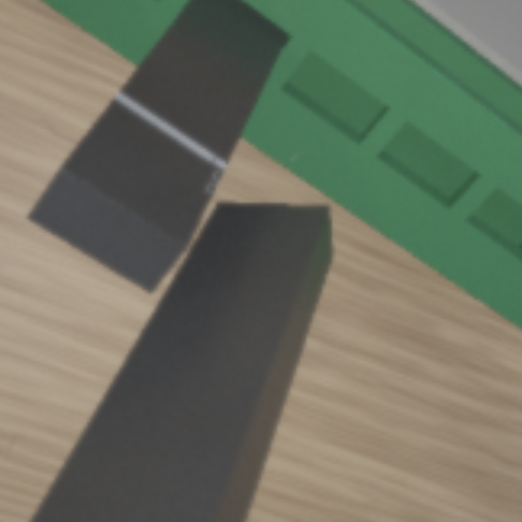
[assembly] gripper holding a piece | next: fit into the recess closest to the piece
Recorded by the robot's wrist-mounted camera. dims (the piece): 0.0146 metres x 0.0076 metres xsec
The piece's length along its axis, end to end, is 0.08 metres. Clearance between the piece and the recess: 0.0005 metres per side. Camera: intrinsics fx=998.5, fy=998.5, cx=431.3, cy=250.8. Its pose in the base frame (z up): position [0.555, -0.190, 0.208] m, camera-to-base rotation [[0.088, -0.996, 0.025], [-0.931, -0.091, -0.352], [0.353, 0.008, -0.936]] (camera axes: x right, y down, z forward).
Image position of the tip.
[276, 229]
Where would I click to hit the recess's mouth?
[335, 98]
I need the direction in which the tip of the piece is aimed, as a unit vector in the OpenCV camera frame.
[0.08, -0.49, 0.87]
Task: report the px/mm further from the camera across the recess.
5.7
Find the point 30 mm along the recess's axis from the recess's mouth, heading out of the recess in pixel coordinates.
[307, 188]
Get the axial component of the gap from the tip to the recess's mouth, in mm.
36.6
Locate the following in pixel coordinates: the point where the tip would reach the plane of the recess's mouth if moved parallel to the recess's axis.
[316, 112]
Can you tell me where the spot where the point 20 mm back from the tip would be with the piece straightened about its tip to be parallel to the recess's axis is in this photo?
[245, 320]
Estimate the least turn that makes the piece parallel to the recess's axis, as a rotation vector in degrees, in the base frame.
[2, -2, 2]
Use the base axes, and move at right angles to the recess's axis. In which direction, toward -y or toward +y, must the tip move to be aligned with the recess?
-y
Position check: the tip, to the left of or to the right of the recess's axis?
left
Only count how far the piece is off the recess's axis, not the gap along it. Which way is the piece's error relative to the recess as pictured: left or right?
Left
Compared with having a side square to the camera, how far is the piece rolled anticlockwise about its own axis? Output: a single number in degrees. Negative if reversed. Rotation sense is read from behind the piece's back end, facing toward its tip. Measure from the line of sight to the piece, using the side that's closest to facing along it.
26
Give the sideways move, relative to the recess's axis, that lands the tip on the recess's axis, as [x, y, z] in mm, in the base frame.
[2.2, -2.3, 2.4]
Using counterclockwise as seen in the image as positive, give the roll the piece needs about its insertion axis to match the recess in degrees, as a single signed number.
-39
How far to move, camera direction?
3.3 mm toward the camera.
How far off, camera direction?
3.3 mm too far from the camera.
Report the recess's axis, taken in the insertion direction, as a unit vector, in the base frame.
[0.56, -0.29, -0.78]
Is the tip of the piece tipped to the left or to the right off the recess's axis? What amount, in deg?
3° right
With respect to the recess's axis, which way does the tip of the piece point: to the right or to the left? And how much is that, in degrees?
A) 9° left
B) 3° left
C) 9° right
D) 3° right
D
